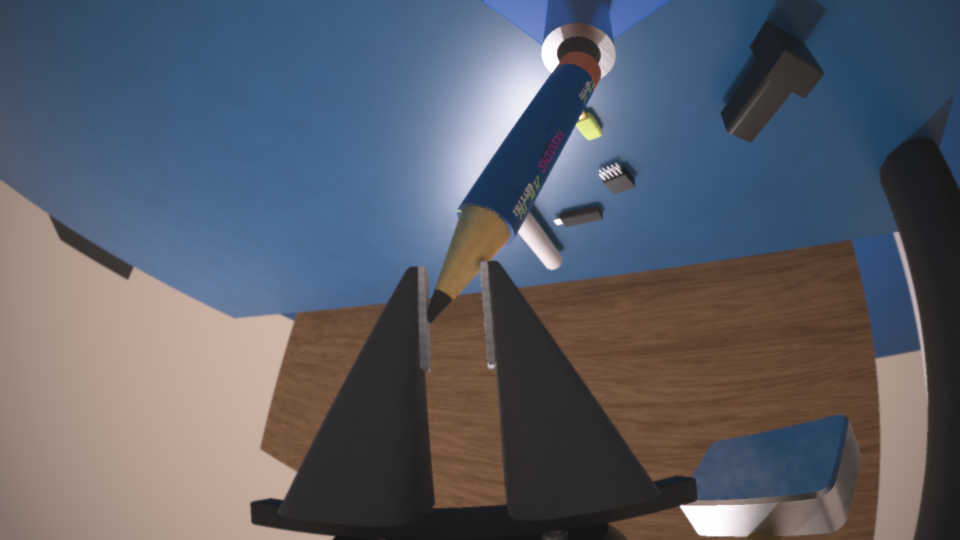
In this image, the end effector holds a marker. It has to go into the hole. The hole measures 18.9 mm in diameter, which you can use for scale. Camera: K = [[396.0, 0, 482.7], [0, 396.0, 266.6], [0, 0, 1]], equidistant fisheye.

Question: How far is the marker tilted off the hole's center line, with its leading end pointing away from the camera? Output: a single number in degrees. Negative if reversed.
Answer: 4
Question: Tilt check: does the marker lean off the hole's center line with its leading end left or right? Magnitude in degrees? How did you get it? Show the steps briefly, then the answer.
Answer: Leading end at (581, 69)
50 mm back along its center line: (535, 142)
If it were straight, that would be at (580, 157)
The difference has a component of 45.1 px left
At about 3.12 px/mm, that's 45.1 / 3.12 = 14.5 mm
Its tail end leans asin(14.5 / 50) = 17° that way, so its leading end points right
Answer: 17 degrees right
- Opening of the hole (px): (578, 54)
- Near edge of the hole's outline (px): (578, 36)
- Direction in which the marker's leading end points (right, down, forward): [0.45, -0.79, 0.41]
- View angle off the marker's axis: 34 degrees
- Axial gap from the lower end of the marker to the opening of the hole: 11.0 mm
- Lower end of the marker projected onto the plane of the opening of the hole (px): (580, 55)
